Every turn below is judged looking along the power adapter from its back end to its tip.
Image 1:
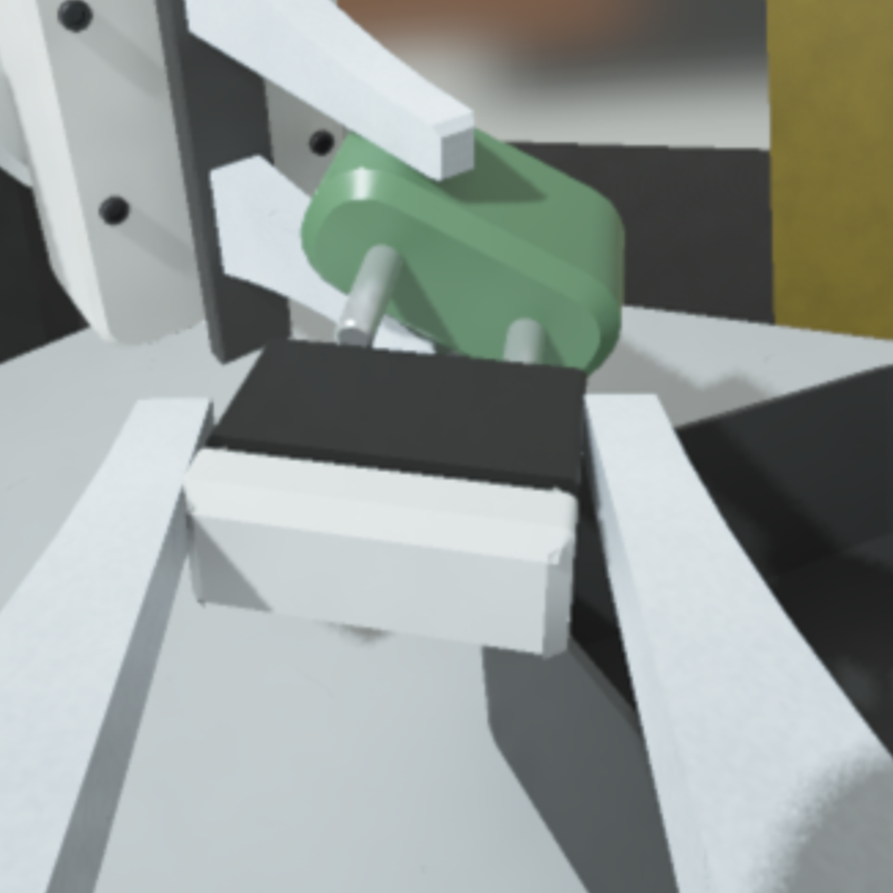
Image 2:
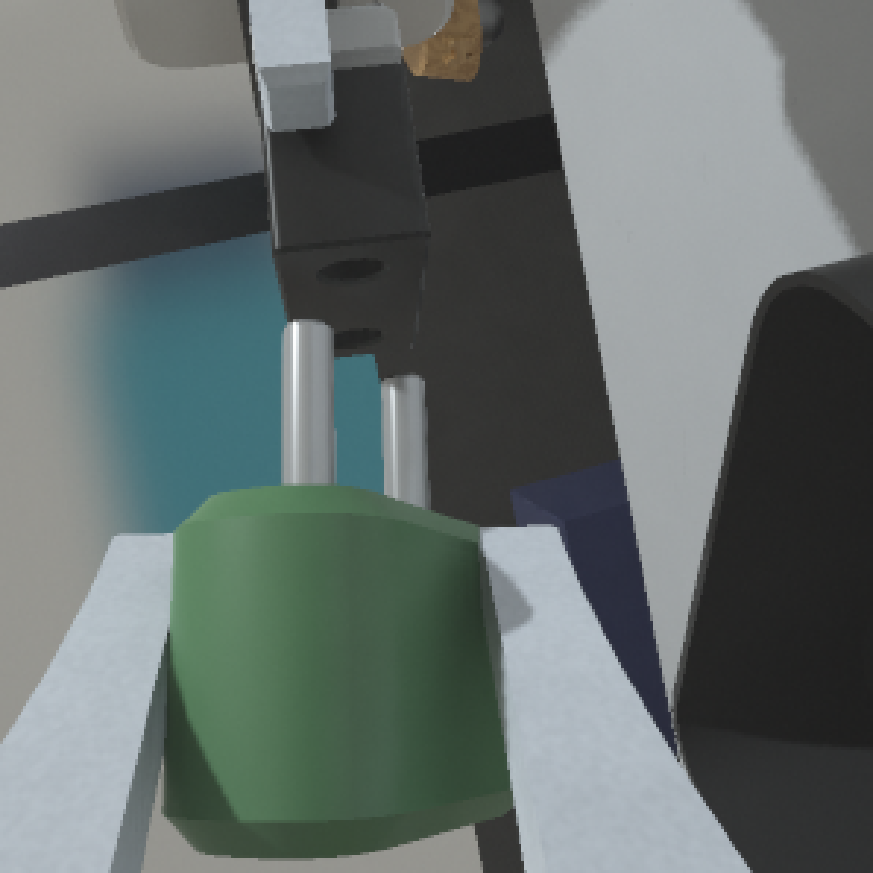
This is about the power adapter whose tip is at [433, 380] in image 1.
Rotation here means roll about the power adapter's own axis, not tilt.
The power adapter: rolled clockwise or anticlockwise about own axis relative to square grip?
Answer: anticlockwise
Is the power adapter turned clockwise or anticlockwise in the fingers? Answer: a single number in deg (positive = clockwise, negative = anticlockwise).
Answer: -27
